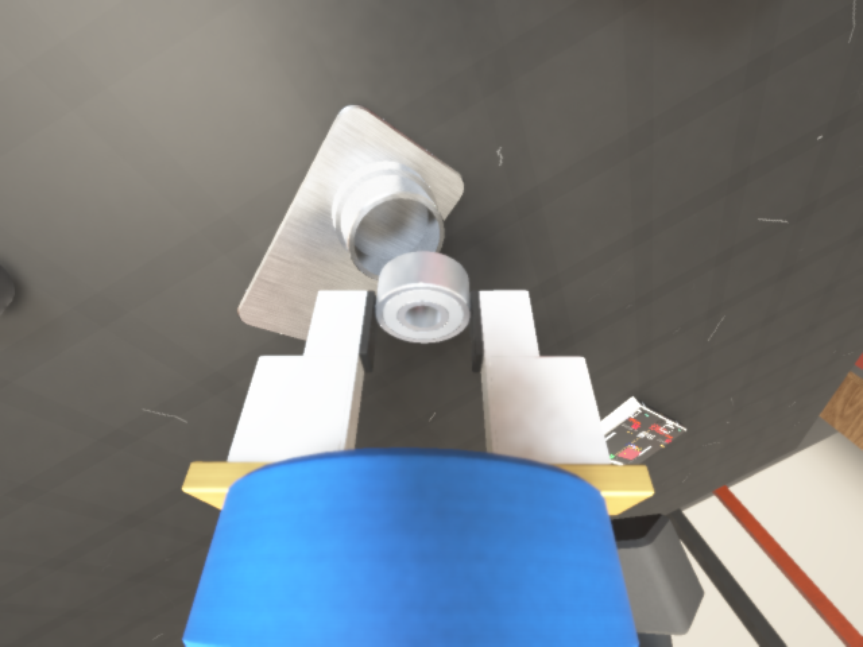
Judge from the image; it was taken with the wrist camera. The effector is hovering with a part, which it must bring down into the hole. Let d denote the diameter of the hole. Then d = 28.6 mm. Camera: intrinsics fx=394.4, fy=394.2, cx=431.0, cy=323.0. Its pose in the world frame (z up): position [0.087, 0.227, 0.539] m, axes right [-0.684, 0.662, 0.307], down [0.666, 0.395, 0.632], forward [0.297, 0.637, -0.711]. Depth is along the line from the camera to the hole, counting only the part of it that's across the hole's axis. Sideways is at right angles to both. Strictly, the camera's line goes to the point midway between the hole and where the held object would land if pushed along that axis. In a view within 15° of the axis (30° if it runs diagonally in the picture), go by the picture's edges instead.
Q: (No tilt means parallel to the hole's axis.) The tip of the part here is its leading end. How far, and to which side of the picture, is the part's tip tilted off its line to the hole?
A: 21° to the right
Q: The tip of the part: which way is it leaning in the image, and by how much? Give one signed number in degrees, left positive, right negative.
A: -21°
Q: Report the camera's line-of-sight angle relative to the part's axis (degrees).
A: 48 deg
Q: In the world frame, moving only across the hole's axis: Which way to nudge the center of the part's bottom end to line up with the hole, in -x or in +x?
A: -x
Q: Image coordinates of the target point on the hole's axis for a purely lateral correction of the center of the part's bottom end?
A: [411, 266]
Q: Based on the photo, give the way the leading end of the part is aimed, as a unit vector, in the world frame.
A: [-0.37, 0.07, -0.93]
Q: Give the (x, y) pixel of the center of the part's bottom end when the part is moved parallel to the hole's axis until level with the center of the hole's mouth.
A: [410, 258]
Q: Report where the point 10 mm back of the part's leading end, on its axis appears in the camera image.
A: [423, 309]
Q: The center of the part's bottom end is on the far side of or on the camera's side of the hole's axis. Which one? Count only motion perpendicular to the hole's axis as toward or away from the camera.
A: far side
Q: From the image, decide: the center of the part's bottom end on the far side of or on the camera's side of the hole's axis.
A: far side
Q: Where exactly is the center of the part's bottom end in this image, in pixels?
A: [424, 284]
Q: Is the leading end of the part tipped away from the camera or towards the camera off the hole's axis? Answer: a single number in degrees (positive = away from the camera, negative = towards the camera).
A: -5
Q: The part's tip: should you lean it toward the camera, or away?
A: away
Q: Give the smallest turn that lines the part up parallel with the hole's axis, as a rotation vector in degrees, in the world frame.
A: [-4, -22, 0]
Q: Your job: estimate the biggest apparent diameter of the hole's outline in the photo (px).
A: 88 px
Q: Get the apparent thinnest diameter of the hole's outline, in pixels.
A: 76 px
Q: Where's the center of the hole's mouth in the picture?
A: [398, 240]
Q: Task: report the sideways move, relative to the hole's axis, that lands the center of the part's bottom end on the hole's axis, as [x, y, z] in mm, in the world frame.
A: [-2.4, -8.1, 0.0]
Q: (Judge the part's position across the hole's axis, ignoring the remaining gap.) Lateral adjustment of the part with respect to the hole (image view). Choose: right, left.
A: Left
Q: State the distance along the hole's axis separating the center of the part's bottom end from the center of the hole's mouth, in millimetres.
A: 15.7 mm
